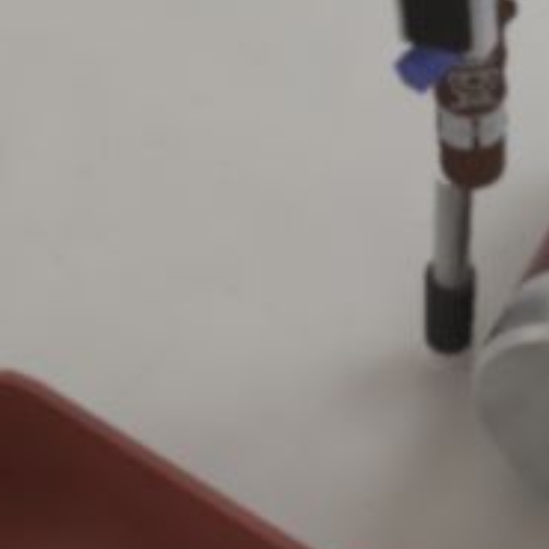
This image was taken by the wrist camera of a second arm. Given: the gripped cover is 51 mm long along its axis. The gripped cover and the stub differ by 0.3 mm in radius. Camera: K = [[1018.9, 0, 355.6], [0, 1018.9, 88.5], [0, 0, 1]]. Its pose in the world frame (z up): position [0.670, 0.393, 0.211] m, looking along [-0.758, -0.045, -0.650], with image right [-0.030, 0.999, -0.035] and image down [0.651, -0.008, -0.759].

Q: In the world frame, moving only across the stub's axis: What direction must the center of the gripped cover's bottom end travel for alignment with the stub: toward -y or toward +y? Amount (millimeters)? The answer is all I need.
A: -y, 2.5 mm

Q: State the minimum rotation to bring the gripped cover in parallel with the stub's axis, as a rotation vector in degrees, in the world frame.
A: [-4, -6, 0]

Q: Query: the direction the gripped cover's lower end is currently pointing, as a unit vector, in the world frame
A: [-0.11, 0.07, -0.99]

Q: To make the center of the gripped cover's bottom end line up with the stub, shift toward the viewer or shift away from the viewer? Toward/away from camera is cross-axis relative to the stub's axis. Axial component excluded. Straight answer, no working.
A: away

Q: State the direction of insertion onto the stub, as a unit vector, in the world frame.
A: [0.00, 0.00, -1.00]

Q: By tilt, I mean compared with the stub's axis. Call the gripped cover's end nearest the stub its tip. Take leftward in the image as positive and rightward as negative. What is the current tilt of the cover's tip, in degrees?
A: -3.3°

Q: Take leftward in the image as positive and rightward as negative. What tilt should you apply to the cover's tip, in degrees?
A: 3.3°

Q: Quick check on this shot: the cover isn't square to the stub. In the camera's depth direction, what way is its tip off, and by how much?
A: Away from the camera, 6.5°

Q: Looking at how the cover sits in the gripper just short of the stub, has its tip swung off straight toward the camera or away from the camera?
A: Its tip has swung 6.5° away from the camera.
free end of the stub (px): (454, 170)
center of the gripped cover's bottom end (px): (472, 164)
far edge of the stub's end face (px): (455, 156)
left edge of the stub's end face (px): (434, 169)
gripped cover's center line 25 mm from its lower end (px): (469, 72)
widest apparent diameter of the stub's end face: 40 px
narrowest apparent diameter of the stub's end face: 28 px
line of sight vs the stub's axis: 44.9°
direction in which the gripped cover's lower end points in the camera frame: [0.10, 0.68, 0.72]
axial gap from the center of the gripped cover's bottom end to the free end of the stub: 11.8 mm
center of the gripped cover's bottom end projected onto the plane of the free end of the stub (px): (470, 207)
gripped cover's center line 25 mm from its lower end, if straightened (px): (478, 61)
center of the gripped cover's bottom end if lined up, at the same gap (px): (456, 127)
